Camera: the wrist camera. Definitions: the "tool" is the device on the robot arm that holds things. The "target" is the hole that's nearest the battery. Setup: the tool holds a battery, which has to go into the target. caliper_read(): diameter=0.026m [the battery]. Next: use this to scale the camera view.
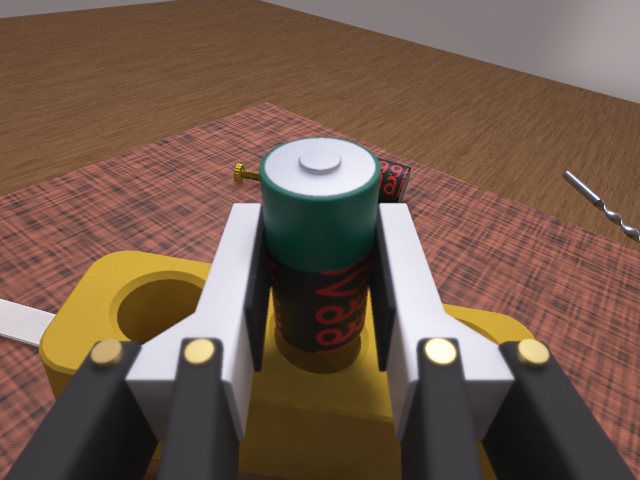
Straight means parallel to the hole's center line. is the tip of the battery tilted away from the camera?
yes
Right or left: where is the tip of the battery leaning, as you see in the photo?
right
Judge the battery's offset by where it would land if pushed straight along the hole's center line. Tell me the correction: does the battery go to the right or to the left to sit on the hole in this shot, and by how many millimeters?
To the right, 1.1 millimeters
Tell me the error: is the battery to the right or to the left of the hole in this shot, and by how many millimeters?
To the left, 1.1 millimeters
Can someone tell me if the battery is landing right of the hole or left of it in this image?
It's landing left of it.
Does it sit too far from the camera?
No.
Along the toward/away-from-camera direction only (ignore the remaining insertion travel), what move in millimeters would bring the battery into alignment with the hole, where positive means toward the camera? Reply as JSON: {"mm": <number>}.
{"mm": -1.1}
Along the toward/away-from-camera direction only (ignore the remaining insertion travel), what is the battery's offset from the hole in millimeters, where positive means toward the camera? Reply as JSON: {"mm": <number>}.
{"mm": 1.1}
